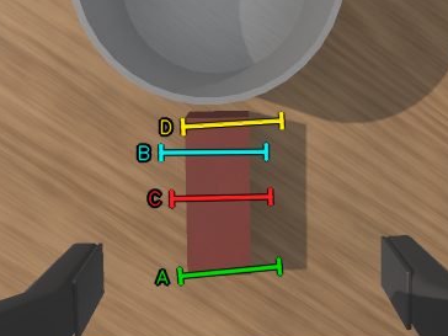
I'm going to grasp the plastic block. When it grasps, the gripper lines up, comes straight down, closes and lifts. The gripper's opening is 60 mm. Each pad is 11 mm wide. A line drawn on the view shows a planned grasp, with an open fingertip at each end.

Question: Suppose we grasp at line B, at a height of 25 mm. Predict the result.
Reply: It's held firmly, and lifts cleanly.
